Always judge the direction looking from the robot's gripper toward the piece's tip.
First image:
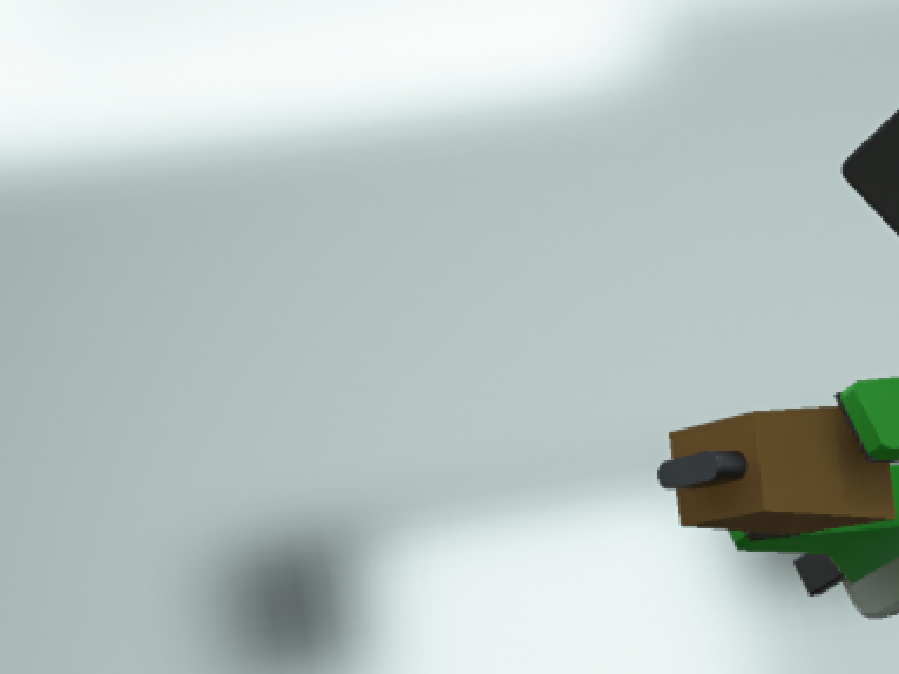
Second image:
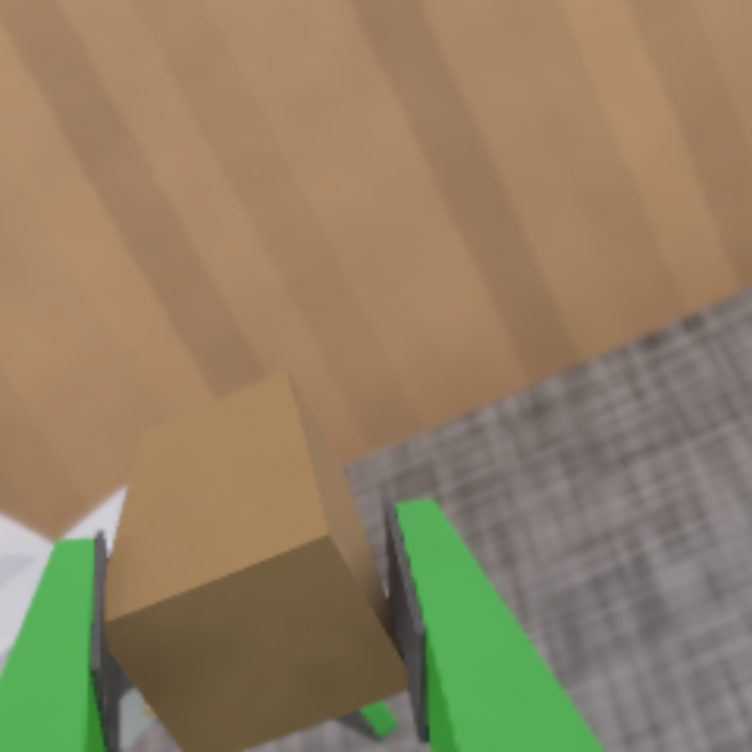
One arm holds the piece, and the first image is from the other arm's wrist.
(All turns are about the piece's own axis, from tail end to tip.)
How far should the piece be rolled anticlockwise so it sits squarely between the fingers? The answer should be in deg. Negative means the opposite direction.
-21
